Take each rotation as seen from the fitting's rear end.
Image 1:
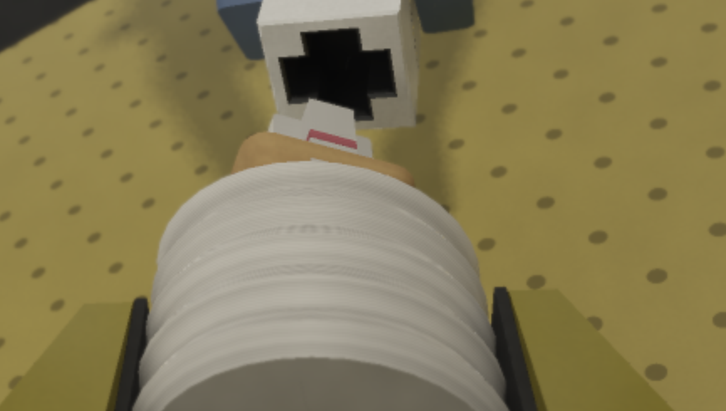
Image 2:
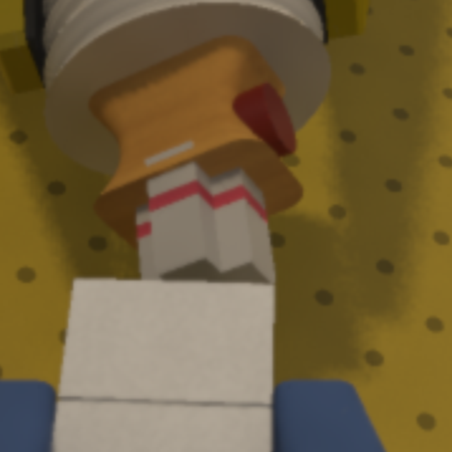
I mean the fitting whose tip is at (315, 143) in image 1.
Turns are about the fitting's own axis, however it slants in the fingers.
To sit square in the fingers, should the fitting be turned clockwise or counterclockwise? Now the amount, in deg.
Counterclockwise, 20 degrees

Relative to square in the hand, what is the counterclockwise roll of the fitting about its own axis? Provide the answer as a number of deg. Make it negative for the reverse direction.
-20
